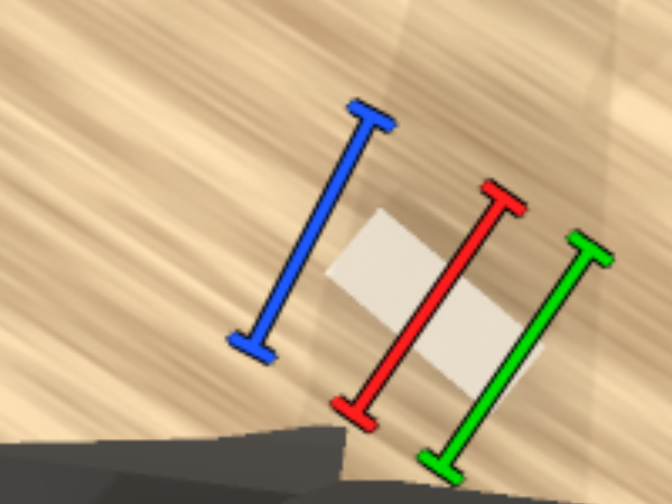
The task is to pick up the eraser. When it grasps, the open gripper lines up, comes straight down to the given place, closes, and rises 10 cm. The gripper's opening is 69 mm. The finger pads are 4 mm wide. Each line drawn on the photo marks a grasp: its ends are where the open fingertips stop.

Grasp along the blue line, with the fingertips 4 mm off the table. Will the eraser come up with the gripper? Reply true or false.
false
